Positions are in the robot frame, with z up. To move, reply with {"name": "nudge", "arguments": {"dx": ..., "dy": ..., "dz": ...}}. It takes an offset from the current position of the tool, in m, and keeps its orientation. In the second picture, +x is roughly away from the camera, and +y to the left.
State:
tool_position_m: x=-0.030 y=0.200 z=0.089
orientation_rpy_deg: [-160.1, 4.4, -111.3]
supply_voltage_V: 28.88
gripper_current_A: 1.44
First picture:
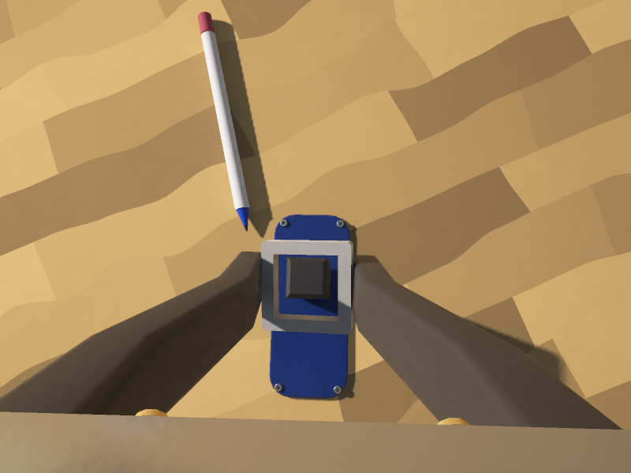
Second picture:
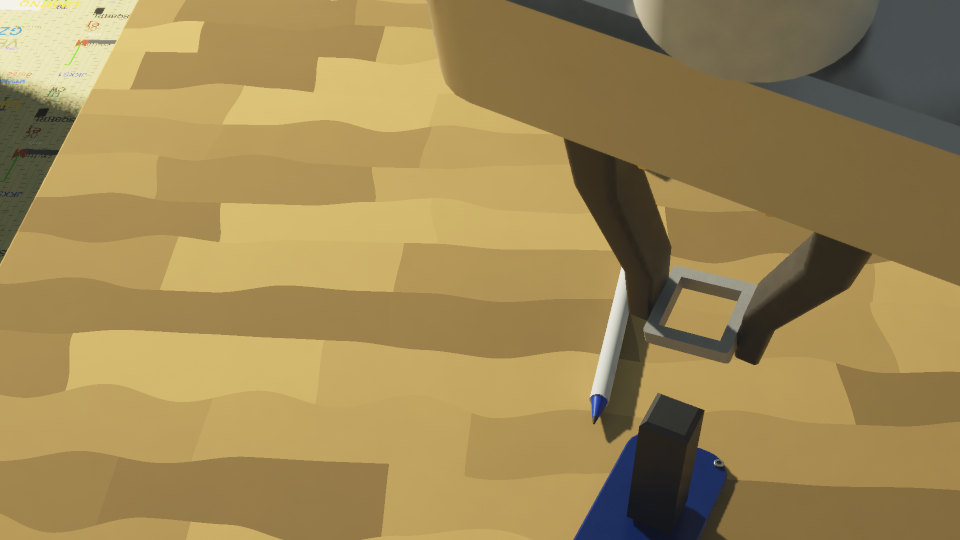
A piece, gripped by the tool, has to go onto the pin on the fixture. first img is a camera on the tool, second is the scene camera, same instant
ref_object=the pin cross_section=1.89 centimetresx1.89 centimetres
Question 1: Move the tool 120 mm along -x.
{"name": "nudge", "arguments": {"dx": -0.120, "dy": 0.000, "dz": 0.000}}
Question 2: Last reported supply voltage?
28.88 V
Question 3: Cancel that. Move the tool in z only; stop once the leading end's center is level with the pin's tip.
{"name": "nudge", "arguments": {"dx": 0.000, "dy": 0.000, "dz": -0.056}}
